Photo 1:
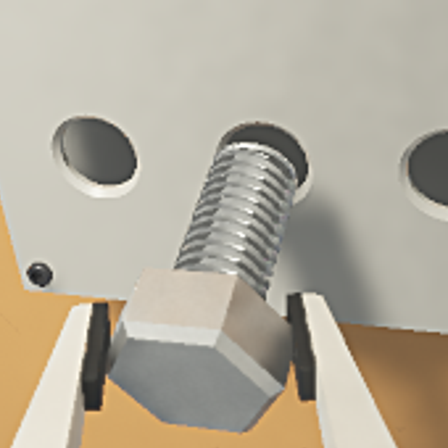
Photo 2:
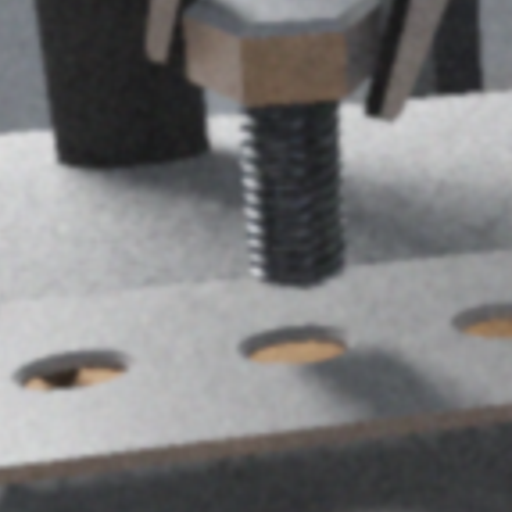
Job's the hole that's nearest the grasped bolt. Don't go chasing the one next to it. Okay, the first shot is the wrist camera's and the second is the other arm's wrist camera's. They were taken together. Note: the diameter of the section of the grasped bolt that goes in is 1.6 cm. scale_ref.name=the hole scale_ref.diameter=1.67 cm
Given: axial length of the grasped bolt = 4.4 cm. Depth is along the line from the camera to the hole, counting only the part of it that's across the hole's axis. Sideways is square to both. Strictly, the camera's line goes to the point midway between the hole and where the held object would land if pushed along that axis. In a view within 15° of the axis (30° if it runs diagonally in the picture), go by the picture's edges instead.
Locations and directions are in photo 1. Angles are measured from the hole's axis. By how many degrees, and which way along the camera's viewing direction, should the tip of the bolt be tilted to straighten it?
11° away from the camera
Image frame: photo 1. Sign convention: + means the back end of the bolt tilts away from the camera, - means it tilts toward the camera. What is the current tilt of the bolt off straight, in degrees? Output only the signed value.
+11
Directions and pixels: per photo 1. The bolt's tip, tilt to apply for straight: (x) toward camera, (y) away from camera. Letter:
y
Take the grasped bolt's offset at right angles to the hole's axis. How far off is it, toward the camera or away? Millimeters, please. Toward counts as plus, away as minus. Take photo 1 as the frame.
+6 mm
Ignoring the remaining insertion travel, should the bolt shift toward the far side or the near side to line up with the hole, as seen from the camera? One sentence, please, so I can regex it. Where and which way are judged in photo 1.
It should shift toward the far side.
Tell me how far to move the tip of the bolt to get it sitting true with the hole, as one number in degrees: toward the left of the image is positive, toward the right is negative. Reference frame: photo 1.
-7°
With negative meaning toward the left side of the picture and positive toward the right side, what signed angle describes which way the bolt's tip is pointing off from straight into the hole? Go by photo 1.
-7°
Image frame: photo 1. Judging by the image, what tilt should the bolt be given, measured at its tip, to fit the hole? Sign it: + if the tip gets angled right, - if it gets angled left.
7°
